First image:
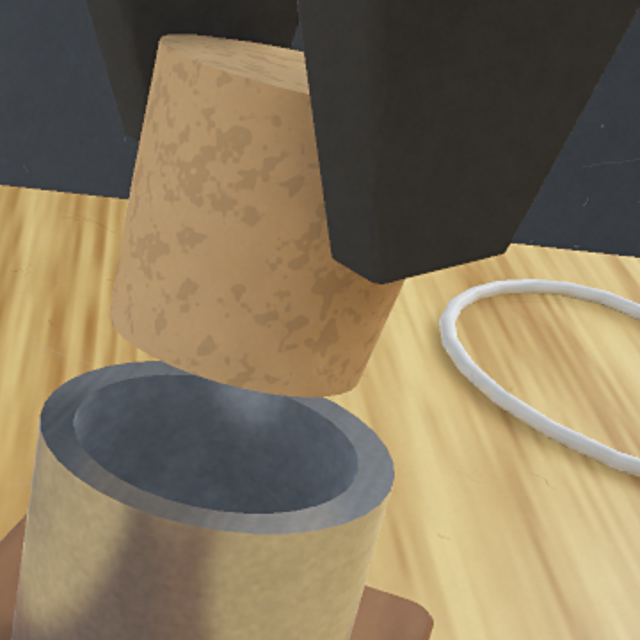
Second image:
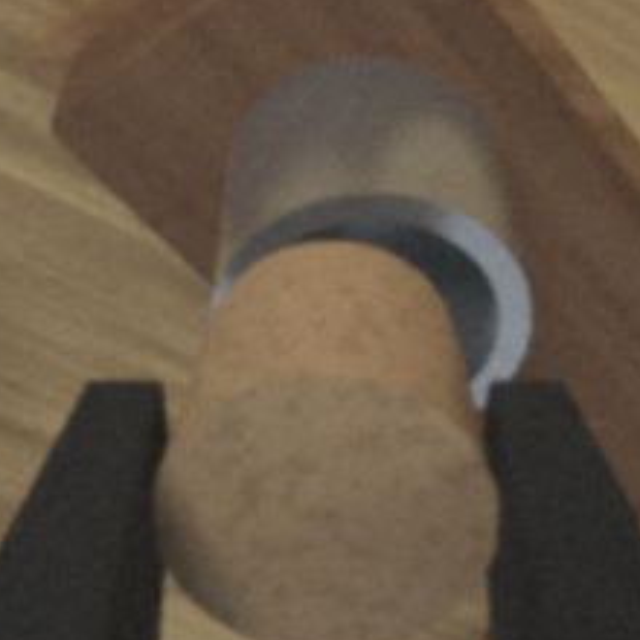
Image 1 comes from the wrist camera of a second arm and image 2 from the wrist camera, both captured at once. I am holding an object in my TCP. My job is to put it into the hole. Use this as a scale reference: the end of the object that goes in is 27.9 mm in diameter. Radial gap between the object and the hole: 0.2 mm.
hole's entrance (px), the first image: (214, 438)
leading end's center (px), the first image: (233, 343)
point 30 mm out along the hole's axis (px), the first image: (272, 148)
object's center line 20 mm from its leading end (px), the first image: (292, 149)
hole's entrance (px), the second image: (371, 326)
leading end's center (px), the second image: (332, 350)
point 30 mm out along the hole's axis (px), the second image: (380, 536)
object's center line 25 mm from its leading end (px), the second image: (325, 505)
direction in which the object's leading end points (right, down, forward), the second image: [0.03, -0.41, 0.91]
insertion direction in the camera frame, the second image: [0.00, -0.54, 0.84]
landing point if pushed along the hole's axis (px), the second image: (332, 301)
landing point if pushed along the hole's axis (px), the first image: (218, 414)
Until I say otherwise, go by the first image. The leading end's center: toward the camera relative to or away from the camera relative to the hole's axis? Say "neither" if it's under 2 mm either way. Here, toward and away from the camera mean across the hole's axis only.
away
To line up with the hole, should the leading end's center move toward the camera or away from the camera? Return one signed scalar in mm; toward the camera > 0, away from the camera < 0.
5.4
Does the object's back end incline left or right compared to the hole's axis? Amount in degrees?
right, 5°
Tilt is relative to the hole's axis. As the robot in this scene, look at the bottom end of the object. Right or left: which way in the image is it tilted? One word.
left
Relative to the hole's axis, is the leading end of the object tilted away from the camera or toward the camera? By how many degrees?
toward, 6°
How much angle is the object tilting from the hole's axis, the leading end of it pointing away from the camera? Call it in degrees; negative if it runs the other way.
-6
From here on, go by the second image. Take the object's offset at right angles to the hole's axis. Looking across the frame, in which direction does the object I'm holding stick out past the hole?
To the left.
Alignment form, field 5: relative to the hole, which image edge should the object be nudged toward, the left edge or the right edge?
Right edge
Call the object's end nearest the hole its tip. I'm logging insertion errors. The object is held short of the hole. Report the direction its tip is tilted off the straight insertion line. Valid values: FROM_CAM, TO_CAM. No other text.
FROM_CAM
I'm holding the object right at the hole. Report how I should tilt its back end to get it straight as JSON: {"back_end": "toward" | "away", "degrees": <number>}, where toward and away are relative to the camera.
{"back_end": "away", "degrees": 8}
